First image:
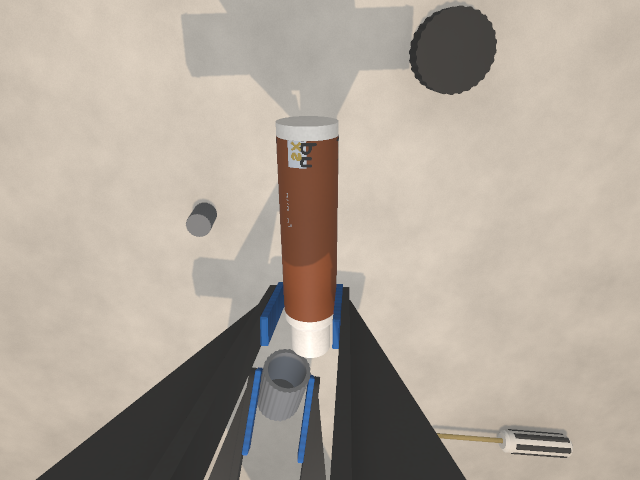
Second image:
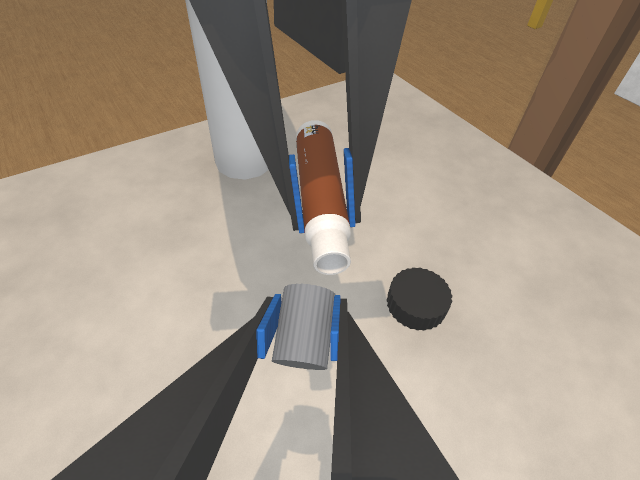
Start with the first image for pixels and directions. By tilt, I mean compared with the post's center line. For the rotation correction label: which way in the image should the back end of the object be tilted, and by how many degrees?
Right, 11°

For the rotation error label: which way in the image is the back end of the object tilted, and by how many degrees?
Left, 11°

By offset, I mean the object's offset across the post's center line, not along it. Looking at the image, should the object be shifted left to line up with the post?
No

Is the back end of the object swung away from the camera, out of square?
Yes

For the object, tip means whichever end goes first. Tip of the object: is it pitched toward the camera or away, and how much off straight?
Toward, 19°

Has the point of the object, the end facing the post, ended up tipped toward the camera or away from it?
Toward the camera
